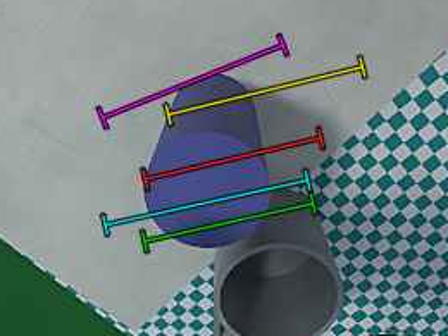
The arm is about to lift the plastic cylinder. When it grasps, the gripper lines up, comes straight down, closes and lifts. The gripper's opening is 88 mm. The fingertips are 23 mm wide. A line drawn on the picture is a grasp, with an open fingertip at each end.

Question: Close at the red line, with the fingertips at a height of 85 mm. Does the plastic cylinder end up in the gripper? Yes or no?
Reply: Yes
